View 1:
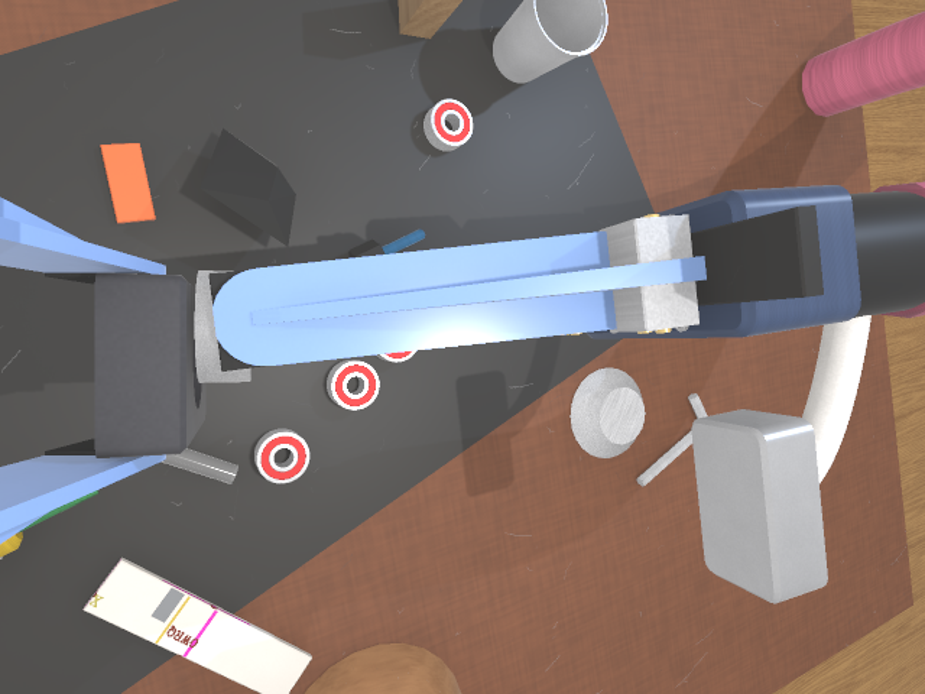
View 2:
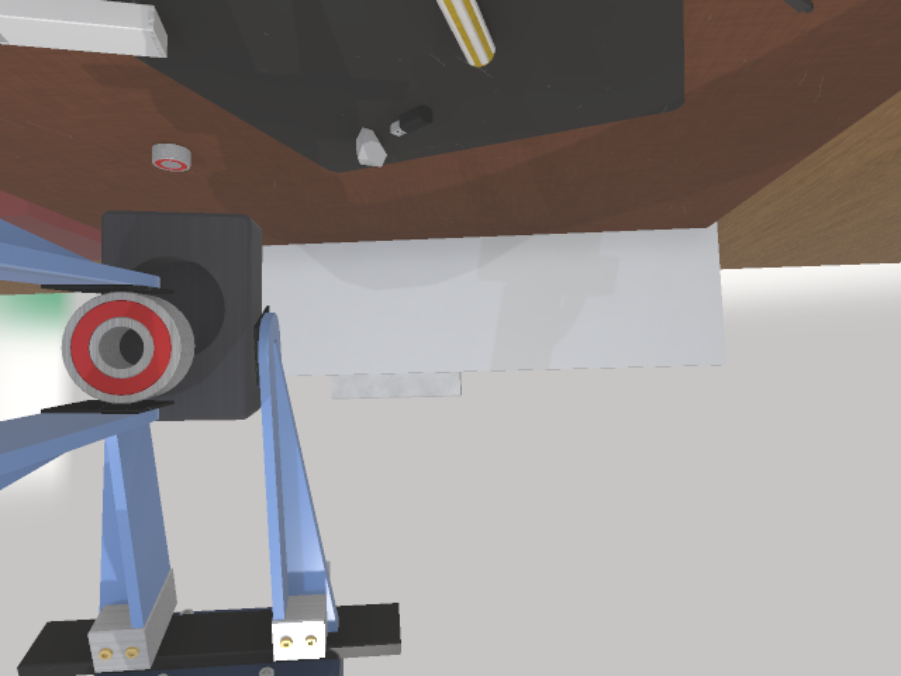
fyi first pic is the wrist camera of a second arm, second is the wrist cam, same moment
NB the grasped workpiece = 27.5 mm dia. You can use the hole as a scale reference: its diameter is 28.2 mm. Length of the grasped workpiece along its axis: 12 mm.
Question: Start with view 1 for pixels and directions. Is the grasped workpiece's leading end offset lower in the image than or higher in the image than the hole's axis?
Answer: Higher
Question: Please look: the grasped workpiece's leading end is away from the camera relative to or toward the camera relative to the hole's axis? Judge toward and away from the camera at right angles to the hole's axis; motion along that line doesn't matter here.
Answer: Toward
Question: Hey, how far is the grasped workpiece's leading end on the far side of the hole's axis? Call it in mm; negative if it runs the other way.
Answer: -10
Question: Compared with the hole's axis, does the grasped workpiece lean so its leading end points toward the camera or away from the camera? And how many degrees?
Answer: 0 degrees
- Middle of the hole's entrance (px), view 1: (198, 354)
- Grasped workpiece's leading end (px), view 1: (199, 326)
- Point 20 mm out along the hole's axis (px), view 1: (278, 354)
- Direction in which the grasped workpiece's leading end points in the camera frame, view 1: [-0.95, 0.00, -0.32]
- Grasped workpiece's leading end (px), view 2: (140, 346)
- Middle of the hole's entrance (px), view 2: (170, 308)
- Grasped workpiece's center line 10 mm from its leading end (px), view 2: (124, 347)
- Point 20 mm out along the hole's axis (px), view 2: (141, 305)
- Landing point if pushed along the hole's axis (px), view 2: (141, 346)
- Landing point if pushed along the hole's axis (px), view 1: (194, 326)
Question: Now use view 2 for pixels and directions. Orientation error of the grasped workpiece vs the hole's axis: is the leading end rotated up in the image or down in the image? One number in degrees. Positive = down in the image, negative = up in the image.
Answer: 0
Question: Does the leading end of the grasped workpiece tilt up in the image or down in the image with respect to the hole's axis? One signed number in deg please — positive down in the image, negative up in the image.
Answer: 0
